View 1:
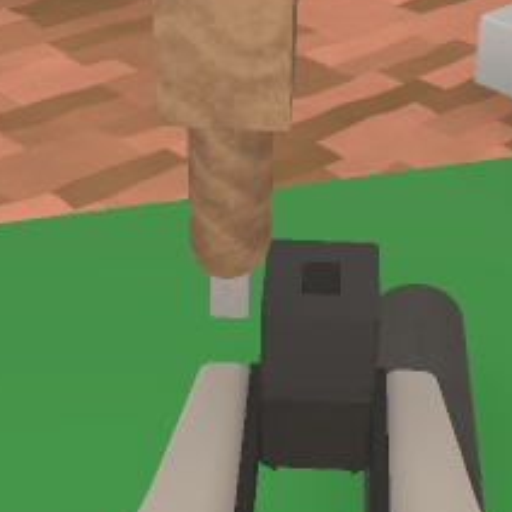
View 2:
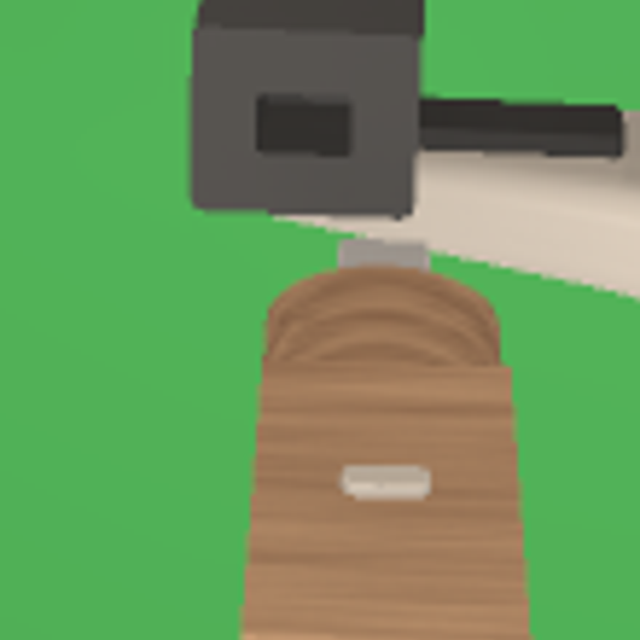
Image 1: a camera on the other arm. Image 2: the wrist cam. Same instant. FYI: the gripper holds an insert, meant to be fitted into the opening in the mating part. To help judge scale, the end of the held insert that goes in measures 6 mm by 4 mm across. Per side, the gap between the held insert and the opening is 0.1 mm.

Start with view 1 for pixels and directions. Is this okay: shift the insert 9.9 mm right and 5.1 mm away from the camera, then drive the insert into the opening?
Yes. It's already straight, so go ahead.
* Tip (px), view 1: (231, 300)
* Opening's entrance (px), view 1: (321, 278)
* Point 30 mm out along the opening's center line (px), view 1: (331, 27)
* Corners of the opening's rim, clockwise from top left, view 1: (303, 261), (341, 262), (340, 295), (301, 293)
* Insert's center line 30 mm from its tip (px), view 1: (230, 47)
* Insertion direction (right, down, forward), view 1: [-0.02, 0.82, 0.57]
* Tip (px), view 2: (382, 265)
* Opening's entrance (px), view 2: (304, 125)
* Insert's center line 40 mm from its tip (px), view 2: (381, 582)
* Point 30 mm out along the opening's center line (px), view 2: (277, 337)
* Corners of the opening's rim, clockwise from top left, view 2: (257, 92), (352, 96), (350, 157), (256, 152)
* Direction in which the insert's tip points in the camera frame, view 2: [0.03, -0.51, 0.86]
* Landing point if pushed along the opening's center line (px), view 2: (383, 262)
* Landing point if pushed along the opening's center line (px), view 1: (231, 304)
